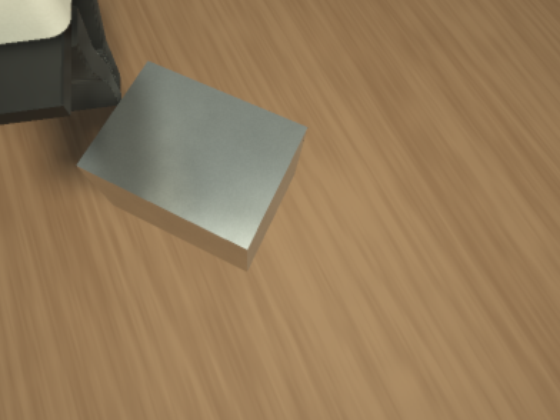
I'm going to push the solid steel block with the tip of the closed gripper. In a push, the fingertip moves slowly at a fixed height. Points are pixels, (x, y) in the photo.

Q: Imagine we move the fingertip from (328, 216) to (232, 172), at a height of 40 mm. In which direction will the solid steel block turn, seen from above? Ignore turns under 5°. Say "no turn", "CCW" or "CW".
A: no turn
